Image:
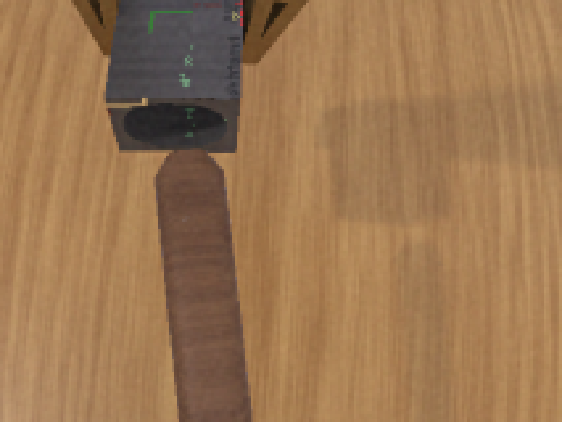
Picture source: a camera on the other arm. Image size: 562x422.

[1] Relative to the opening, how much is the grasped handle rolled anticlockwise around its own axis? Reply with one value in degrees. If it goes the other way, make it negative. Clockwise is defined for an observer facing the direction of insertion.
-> -3
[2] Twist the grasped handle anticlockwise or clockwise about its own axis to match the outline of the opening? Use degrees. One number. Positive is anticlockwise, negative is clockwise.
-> 3
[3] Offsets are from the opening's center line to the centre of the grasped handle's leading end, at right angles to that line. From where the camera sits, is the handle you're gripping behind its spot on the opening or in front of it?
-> In front
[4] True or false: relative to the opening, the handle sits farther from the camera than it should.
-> False
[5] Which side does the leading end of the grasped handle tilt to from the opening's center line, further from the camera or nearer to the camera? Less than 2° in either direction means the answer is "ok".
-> nearer
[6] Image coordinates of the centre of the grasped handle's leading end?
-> (187, 155)
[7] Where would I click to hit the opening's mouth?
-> (174, 126)
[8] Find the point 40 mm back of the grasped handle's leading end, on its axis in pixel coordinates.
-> (211, 381)
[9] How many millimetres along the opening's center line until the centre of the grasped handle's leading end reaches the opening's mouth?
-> 8.5 mm
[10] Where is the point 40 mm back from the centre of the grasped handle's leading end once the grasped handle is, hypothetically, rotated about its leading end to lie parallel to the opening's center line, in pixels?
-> (174, 380)
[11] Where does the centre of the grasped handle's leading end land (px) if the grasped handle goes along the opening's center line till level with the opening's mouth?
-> (189, 115)
